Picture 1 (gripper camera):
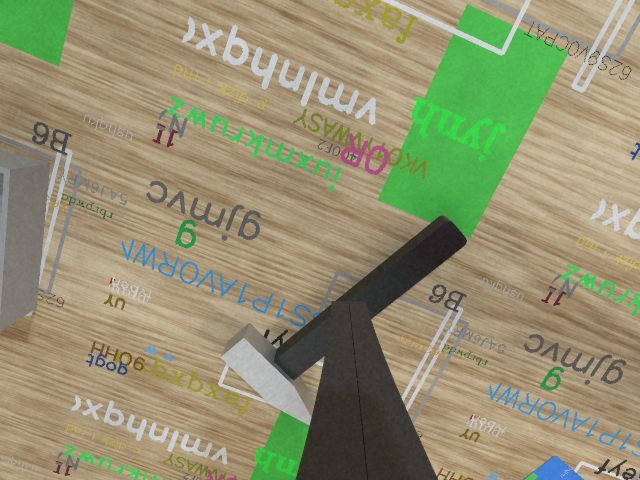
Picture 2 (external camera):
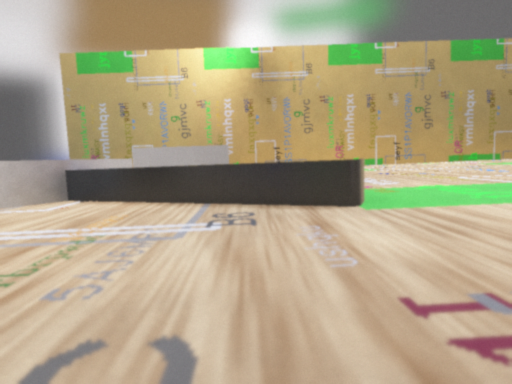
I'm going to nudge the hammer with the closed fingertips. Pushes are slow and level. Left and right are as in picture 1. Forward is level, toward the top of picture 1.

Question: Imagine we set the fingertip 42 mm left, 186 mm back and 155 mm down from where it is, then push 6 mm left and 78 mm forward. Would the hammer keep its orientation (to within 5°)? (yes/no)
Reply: no
